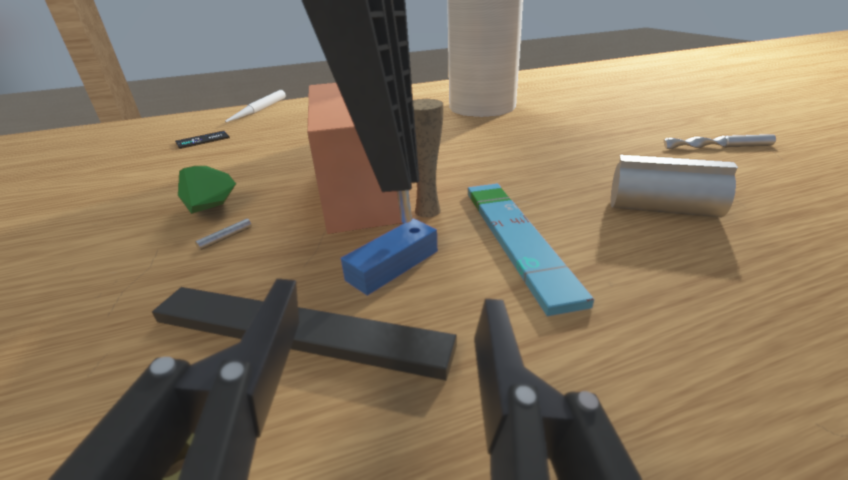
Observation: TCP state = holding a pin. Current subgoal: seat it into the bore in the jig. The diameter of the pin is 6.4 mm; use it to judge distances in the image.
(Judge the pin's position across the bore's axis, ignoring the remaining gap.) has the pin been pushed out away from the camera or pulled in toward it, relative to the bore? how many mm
pulled in toward the camera, 2.9 mm

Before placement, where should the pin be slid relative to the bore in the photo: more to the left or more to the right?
It should be slid more to the right.

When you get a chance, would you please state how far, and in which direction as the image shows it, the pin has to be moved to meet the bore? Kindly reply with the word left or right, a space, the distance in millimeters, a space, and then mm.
right 4.1 mm

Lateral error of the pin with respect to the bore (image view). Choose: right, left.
Left

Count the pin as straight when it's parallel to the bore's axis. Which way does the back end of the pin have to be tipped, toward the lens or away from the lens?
Away from the lens
